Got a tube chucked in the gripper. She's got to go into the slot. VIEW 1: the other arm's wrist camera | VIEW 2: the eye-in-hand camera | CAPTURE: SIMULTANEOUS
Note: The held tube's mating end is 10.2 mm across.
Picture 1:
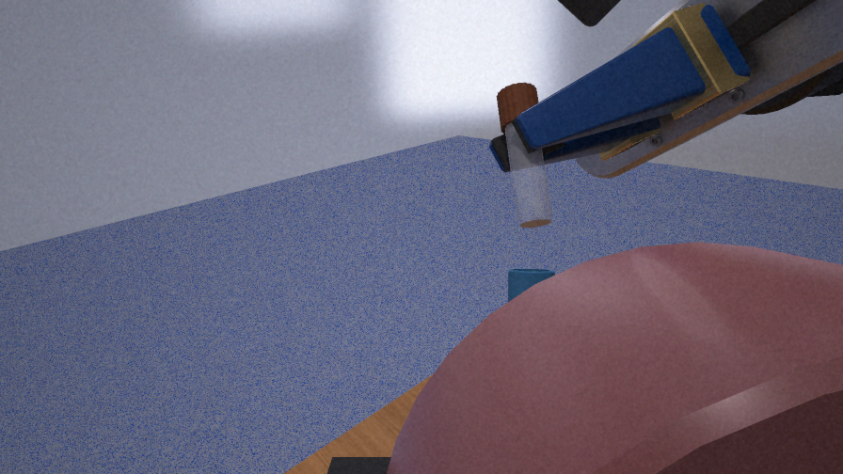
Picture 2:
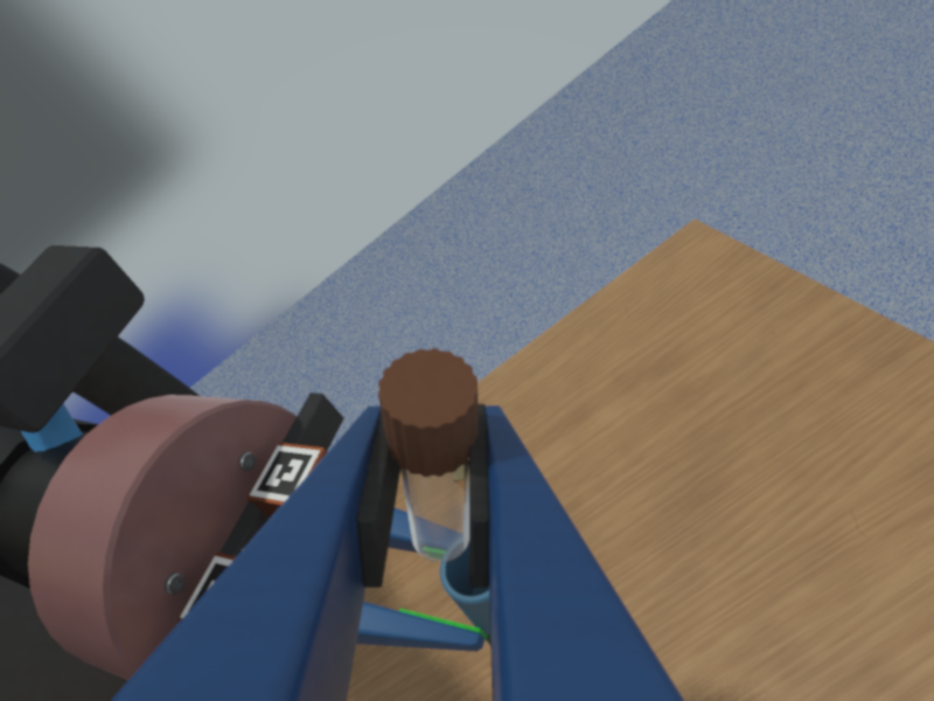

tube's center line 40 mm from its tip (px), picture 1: [517, 103]
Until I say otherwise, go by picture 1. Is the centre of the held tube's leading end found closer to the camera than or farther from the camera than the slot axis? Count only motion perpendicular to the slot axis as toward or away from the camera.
closer
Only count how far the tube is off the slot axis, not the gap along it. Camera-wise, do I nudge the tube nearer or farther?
farther
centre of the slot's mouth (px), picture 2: [473, 566]
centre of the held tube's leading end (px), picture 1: [535, 223]
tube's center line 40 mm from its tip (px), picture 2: [429, 401]
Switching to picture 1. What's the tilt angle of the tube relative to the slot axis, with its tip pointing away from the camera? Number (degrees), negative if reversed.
-12
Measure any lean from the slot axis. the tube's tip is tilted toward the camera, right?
yes
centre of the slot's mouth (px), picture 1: [531, 270]
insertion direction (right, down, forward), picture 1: [-0.02, 1.00, 0.00]
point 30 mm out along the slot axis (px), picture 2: [424, 494]
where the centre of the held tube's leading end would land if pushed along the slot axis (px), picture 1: [534, 270]
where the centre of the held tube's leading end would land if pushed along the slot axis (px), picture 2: [462, 566]
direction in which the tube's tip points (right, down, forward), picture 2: [0.01, 0.65, 0.76]
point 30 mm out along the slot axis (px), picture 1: [532, 170]
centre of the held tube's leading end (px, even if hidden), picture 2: [441, 536]
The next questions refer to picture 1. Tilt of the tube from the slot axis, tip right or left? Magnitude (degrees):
right, 9 degrees
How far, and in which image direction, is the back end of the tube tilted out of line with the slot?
9° to the left
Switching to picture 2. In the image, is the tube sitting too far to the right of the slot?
No
